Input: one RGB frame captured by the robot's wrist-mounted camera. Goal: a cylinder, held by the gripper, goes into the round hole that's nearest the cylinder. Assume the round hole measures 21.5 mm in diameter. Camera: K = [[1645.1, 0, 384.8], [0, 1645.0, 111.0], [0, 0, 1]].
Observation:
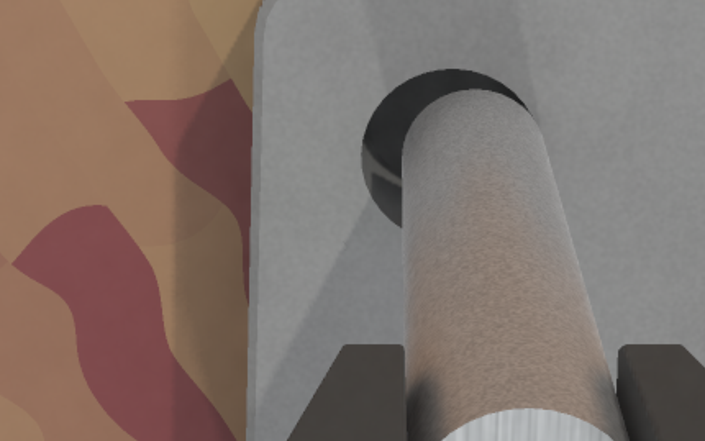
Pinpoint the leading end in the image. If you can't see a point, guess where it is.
(473, 158)
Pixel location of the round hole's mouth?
(451, 156)
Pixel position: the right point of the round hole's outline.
(540, 142)
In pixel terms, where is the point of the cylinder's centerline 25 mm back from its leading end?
(484, 233)
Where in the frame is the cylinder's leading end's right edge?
(544, 147)
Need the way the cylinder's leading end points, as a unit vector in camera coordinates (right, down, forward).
[0.01, -0.28, 0.96]
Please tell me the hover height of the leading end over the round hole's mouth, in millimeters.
1.4
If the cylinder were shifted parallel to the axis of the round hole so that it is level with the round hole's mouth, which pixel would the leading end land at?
(473, 155)
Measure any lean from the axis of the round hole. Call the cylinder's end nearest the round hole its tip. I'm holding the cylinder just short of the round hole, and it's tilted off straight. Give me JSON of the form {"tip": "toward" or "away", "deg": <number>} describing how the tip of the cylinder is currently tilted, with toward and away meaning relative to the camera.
{"tip": "toward", "deg": 2}
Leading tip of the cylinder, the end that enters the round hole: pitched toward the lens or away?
Toward the lens
